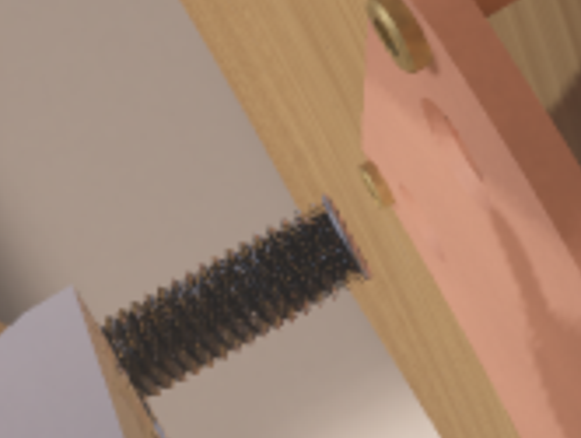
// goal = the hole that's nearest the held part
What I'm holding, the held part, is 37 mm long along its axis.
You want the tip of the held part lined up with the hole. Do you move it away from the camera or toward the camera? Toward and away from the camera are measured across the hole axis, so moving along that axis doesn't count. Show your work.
Leading end at (351,235), hole at (456,154)
Gap along the axis ≈ 11.6 mm
Pushed straight in, it lands at (473,162)
Its miss has a component of 11.0 px toward the camera
Scale that way ≈ 2.33 px/mm
Offset = 11.0 / 2.33 = 4.7 mm
=> Away
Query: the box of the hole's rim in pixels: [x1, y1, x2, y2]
[429, 111, 482, 198]
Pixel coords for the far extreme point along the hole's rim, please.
(448,159)
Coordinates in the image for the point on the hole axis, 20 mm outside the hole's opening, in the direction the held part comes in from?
(254,273)
